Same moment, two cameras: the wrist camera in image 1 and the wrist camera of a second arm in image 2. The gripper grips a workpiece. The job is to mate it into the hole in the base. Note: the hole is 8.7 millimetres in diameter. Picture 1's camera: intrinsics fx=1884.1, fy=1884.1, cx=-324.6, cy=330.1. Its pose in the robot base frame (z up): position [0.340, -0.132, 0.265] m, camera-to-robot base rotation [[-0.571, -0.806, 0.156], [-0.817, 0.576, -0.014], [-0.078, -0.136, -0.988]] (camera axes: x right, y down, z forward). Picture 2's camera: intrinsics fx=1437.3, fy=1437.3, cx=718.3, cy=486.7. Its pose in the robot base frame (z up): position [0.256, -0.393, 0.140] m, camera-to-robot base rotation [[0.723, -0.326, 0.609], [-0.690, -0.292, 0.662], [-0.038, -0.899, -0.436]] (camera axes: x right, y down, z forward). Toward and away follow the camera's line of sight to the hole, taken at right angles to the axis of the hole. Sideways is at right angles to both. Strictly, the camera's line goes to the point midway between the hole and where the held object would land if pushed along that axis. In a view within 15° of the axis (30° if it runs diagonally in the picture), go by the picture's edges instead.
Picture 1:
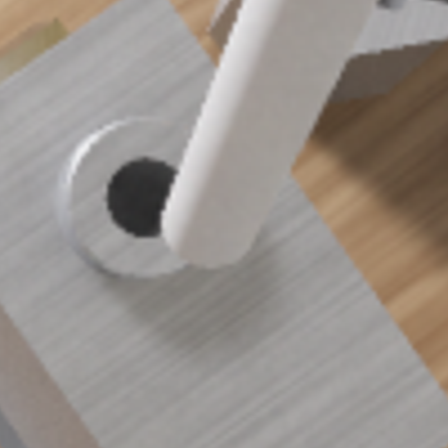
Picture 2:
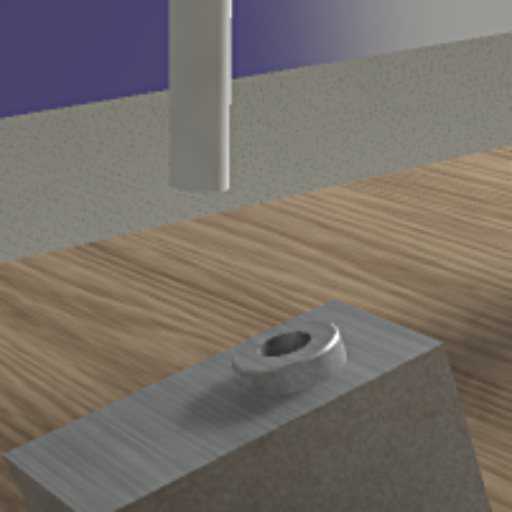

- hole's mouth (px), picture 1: [146, 198]
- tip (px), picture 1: [208, 225]
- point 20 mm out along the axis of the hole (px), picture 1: [200, 182]
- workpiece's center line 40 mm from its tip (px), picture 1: [300, 21]
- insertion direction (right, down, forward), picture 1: [-0.01, 0.00, 1.00]
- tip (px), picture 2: [199, 185]
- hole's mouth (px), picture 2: [284, 344]
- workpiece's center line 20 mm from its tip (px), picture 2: [199, 50]
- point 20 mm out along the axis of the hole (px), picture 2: [243, 228]
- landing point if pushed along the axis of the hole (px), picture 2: [257, 346]
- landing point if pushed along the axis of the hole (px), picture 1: [133, 240]

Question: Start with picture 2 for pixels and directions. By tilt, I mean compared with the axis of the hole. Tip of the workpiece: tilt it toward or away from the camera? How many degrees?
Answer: Away, 2°

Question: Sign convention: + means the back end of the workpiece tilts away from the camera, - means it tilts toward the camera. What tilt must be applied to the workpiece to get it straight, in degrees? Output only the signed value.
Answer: -2

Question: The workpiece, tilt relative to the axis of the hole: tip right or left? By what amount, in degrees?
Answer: left, 20°

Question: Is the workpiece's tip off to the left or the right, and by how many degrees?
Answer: The left, 20°

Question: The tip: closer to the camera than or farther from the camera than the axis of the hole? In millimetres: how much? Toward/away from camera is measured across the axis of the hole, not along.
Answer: farther, 2.5 mm

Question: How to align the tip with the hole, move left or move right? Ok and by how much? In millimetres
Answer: right, 4.1 mm

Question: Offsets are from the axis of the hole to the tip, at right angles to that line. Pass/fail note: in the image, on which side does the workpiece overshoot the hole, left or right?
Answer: Left
